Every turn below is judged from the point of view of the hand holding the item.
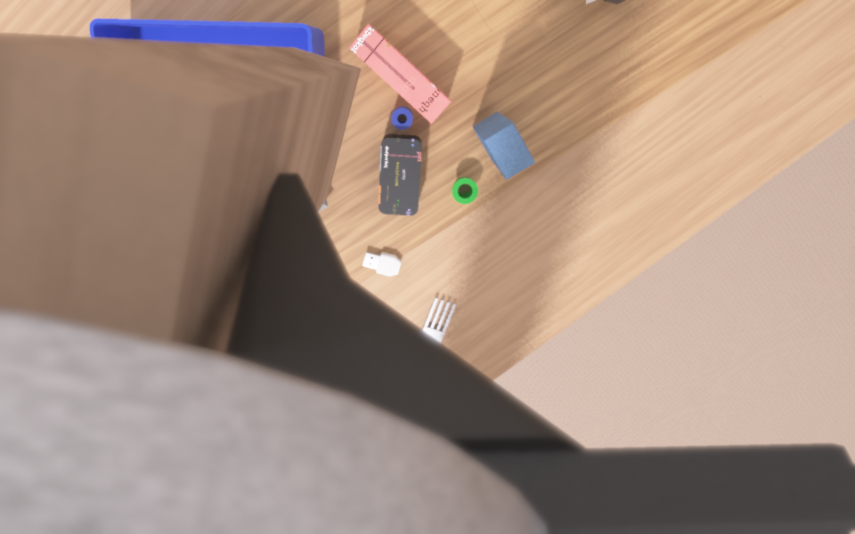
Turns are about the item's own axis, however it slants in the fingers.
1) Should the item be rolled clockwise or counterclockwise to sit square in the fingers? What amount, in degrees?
16° counterclockwise
